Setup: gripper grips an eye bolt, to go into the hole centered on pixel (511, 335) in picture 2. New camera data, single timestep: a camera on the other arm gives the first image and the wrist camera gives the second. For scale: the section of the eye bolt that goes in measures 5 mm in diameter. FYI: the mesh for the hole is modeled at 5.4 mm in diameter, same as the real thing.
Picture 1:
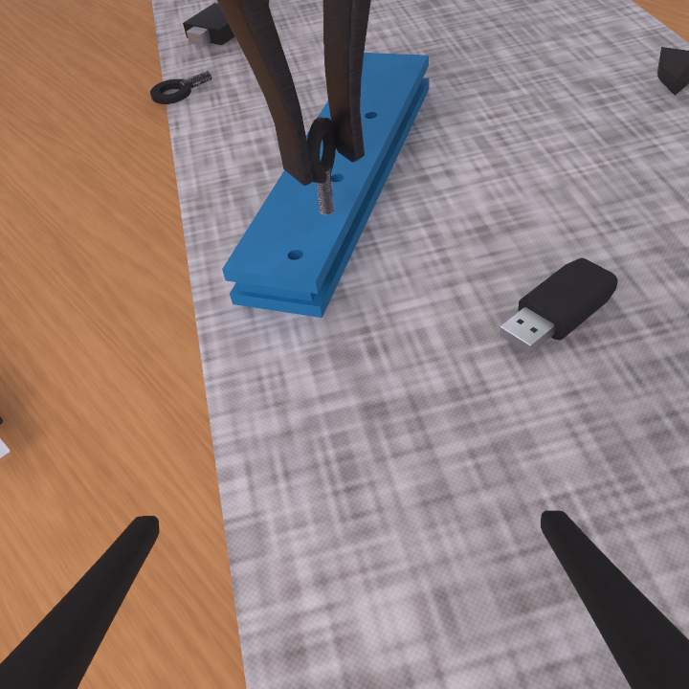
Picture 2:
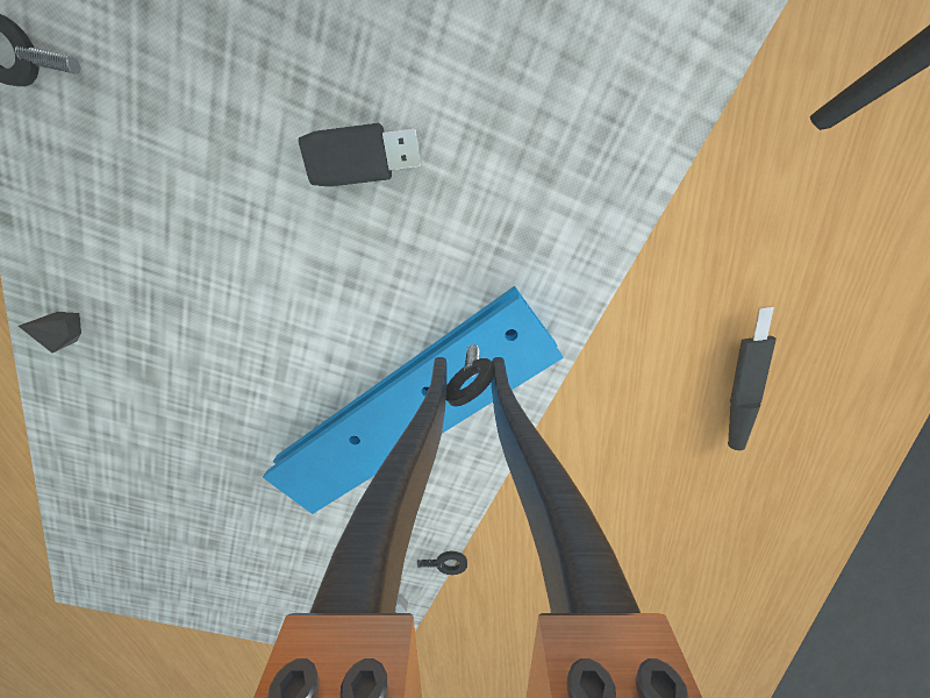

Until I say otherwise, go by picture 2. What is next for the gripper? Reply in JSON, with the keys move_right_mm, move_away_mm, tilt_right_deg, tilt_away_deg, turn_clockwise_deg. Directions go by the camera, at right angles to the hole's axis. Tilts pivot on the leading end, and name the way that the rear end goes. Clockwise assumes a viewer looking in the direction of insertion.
{"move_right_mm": 16.0, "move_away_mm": 0.3, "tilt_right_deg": 5, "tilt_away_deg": -1, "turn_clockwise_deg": 0}
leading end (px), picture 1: (326, 211)
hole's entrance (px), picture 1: (295, 254)
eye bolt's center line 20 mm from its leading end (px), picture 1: (322, 157)
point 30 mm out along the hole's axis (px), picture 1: (279, 179)
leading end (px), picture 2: (473, 349)
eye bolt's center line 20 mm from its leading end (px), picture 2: (469, 377)
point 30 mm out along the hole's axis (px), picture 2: (521, 371)
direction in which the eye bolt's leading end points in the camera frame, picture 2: [0.08, -0.47, 0.88]
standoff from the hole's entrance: 8.6 mm
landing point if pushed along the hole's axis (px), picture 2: (472, 340)
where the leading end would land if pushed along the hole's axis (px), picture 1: (330, 231)
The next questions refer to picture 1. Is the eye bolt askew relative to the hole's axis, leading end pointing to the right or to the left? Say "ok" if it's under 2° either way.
left
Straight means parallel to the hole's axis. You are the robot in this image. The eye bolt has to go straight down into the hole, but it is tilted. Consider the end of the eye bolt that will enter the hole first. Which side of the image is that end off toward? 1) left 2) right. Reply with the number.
1
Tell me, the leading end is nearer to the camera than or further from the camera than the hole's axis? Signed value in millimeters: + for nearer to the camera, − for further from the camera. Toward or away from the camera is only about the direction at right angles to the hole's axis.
-9.2
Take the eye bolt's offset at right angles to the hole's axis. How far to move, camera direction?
9.2 mm toward the camera.
